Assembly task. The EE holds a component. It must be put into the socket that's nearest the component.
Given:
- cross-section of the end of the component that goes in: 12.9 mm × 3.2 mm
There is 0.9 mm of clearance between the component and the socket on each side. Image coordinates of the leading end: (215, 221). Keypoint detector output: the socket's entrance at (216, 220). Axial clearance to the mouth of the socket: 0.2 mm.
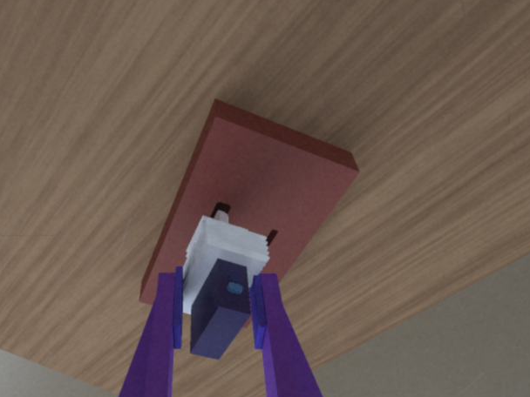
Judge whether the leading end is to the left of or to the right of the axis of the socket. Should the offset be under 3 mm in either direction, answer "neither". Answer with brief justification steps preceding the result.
Leading end at (215, 221), socket at (216, 220)
Gap along the axis ≈ 0.2 mm
Pushed straight in, it lands at (215, 221)
Its miss has a component of 0.4 px to the left
Scale that way ≈ 3.0 px/mm
Offset = 0.4 / 3.0 = 0.1 mm
=> neither
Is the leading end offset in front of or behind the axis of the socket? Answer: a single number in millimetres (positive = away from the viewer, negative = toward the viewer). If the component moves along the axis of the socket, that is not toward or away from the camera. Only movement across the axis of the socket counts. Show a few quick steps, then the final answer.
Leading end at (215, 221), socket at (216, 220)
Gap along the axis ≈ 0.2 mm
Pushed straight in, it lands at (215, 221)
Its miss has a component of 0.7 px away from the viewer
Scale that way ≈ 2.42 px/mm
Offset = 0.7 / 2.42 = 0.3 mm
=> 0.3
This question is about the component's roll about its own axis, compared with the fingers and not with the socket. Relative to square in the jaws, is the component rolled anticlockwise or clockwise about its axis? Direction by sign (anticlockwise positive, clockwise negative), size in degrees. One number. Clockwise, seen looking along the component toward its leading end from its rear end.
-20
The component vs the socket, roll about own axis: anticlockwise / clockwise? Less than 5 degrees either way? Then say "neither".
neither
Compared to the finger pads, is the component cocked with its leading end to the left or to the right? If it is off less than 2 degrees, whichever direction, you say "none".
none
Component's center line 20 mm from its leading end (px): (216, 262)
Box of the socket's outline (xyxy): [201, 201, 232, 238]
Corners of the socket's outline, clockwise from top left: (217, 201), (232, 205), (214, 238), (201, 234)
